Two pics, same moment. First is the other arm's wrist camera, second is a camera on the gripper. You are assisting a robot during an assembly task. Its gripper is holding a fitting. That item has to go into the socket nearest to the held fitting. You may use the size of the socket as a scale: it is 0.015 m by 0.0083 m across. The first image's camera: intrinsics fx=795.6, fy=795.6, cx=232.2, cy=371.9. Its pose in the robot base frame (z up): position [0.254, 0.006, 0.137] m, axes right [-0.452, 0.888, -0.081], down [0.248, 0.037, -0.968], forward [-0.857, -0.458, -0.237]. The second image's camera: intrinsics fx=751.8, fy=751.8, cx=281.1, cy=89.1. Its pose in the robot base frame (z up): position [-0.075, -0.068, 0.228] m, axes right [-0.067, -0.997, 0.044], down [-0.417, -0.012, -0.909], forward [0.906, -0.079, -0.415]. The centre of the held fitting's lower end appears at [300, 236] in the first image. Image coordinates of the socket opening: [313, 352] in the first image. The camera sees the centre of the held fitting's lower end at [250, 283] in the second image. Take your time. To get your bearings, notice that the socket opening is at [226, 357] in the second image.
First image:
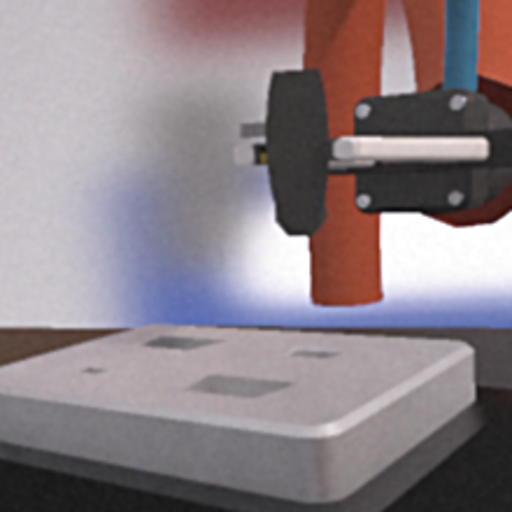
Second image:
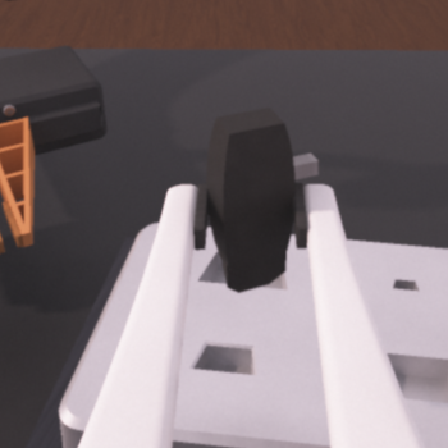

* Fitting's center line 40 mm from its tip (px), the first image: [296, 74]
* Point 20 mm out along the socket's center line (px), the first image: [309, 275]
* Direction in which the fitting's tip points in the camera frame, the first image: [0.05, 0.97, 0.23]
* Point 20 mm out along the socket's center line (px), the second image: [227, 292]
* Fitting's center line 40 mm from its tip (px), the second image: [250, 123]
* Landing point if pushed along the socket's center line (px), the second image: [247, 382]
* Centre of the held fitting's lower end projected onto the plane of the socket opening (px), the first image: [307, 345]
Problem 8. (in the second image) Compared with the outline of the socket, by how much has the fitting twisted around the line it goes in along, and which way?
Anticlockwise, 29°.
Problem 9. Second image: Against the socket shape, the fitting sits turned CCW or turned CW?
CCW
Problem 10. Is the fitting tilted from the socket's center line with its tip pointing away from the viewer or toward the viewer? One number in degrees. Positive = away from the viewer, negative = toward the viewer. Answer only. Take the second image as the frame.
+1
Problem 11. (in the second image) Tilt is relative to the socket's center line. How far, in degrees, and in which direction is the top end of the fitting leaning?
2° to the left
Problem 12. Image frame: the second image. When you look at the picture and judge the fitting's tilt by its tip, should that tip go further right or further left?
The tip should go further left.
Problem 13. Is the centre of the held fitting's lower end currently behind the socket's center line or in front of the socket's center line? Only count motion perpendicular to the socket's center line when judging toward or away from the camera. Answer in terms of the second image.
In front
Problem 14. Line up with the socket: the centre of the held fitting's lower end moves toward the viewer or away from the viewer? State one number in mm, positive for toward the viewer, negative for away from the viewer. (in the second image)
-7.8
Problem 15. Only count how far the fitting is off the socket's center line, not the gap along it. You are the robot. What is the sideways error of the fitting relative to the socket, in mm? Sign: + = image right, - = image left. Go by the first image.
-1.6 mm
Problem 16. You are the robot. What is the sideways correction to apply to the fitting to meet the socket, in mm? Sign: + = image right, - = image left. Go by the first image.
+1.6 mm
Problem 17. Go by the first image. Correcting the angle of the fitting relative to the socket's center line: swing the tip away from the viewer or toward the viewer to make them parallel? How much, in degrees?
0°
